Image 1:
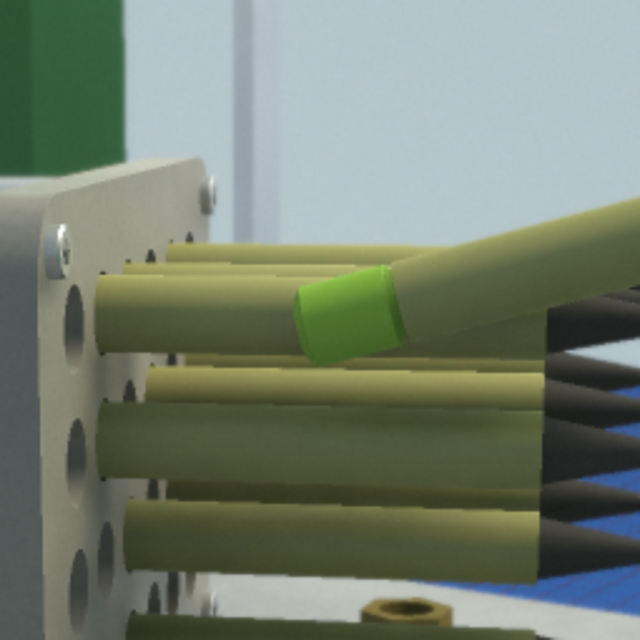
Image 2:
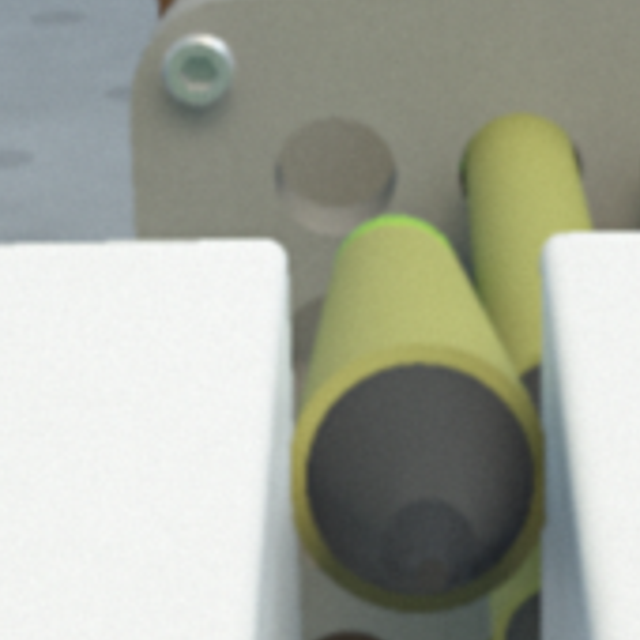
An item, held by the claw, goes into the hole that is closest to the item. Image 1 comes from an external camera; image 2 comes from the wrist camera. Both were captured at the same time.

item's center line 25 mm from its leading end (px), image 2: (398, 309)
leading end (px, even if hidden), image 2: (395, 279)
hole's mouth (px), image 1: (74, 329)
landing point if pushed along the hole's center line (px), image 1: (83, 325)
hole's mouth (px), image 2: (335, 176)
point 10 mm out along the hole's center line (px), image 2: (332, 216)
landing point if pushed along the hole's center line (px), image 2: (393, 177)
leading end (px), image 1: (301, 329)

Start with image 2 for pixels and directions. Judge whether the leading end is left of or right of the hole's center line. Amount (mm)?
4.5 mm right

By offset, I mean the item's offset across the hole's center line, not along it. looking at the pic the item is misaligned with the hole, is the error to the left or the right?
to the right
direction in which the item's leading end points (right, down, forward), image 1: [-0.95, 0.23, 0.22]
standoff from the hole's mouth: 23.3 mm
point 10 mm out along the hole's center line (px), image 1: (168, 330)

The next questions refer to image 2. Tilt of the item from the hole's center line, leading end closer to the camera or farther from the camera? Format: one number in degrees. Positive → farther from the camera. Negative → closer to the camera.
15

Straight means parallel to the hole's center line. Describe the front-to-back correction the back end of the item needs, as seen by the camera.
Leaning away from the camera
